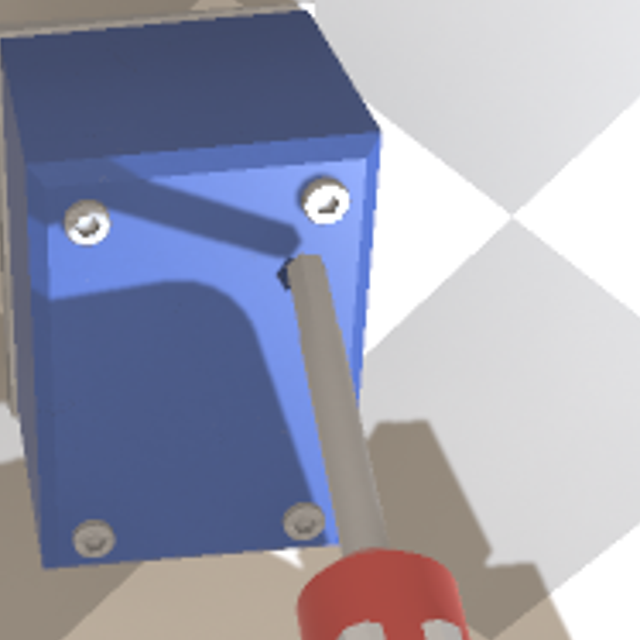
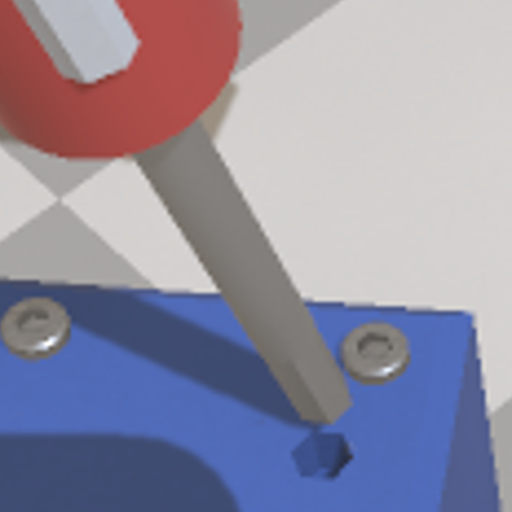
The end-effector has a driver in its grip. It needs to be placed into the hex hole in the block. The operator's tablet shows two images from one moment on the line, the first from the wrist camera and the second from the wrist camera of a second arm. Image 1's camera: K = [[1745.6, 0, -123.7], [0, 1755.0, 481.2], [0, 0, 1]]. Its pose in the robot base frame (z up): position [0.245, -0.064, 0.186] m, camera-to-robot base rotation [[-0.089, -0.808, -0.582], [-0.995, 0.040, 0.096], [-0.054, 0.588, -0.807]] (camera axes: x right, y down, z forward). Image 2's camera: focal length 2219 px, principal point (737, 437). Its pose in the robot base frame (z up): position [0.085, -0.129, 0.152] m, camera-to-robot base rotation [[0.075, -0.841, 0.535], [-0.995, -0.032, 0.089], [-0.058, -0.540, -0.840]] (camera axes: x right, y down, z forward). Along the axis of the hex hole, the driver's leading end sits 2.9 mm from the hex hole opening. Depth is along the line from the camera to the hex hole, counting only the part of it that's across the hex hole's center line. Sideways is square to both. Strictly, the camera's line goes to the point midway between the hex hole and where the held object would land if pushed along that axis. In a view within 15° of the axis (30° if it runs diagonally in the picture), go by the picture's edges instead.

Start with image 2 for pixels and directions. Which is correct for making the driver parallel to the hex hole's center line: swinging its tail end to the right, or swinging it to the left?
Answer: Right
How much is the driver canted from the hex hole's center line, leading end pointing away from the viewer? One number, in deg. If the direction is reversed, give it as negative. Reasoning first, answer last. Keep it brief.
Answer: Leading end at (324, 400)
30 mm back along its center line: (184, 167)
If it were straight, that would be at (244, 86)
The difference has a component of 59.3 px toward the viewer
At about 14.57 px/mm, that's 59.3 / 14.57 = 4.1 mm
Its tail end leans asin(4.1 / 30) = 8° that way, so its leading end points away from the viewer
Answer: +8
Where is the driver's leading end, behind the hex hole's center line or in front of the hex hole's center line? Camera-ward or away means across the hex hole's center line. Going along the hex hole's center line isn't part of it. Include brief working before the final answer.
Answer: Image 2: leading end at (324, 400), hex hole at (322, 455)
Image 1: leading end at (305, 266), hex hole at (296, 273)
Let g be the gap along the axis, d the offset away from image 2's camera, and s the offset to the right in image 2
s ≈ 1.0 mm
In image 2 it looks 3.4 mm out along the axis: 0.55 g + 0.84 d - 0.01 s = 3.4
In image 1 it looks -0.3 mm out along the axis: 0.53 g - 0.85 d + 0.01 s = -0.3
Solving: g = 2.9 mm, d = 2.2 mm
Answer: Behind
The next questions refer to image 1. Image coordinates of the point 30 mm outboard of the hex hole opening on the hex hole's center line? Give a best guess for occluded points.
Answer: (373, 448)
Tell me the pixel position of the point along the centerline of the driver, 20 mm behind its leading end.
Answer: (336, 411)
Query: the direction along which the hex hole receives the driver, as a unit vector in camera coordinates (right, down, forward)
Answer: [-0.02, -0.58, 0.81]
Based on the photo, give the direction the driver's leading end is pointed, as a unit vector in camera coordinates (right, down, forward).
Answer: [0.04, -0.72, 0.69]
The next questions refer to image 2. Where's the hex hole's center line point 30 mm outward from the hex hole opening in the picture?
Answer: (242, 156)
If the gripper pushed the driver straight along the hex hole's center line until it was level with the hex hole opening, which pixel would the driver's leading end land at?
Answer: (330, 424)
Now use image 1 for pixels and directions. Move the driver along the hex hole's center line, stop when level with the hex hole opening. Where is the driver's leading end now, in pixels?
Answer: (299, 251)
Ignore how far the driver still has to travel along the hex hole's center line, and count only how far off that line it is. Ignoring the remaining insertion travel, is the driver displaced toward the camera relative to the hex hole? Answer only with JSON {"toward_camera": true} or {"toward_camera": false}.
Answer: {"toward_camera": true}
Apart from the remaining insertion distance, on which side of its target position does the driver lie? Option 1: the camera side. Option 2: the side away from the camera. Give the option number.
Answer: 1
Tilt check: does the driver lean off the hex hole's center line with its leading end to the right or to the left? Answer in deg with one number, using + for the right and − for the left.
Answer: +8
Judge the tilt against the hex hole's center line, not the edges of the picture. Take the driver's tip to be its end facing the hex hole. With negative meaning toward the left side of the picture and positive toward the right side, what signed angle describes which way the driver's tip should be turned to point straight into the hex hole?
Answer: -8°
